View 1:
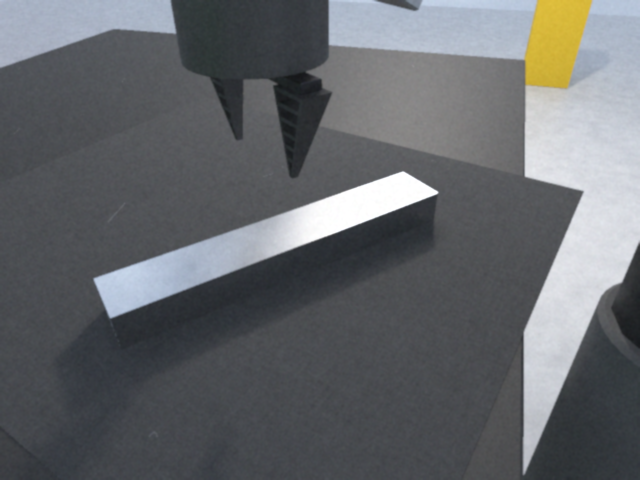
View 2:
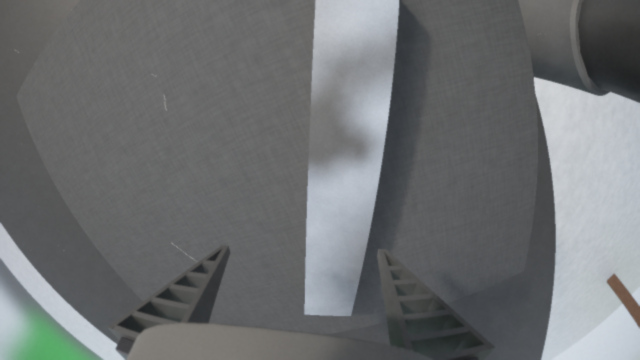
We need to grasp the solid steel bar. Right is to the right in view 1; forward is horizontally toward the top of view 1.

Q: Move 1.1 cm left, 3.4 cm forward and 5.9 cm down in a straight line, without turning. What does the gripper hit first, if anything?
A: The solid steel bar
